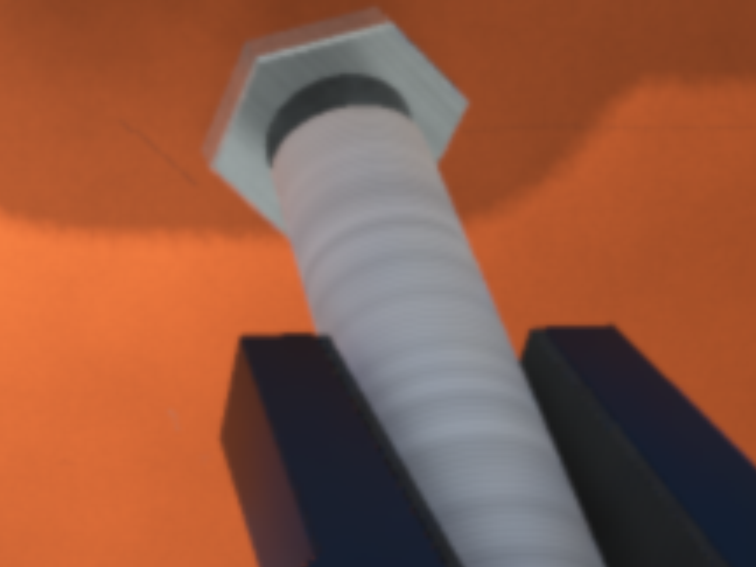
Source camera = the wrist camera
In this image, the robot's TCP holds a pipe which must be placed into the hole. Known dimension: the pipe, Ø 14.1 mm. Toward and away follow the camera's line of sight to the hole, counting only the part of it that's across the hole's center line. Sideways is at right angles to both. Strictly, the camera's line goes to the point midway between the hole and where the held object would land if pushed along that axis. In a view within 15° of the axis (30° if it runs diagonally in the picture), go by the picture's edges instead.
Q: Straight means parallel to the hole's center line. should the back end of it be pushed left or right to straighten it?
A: right
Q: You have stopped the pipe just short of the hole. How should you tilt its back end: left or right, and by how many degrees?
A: Right, 8.6°
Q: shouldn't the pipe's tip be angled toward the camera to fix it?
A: no
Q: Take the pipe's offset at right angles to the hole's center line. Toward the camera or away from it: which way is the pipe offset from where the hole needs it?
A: Toward
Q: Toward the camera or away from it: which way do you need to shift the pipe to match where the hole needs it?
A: Away
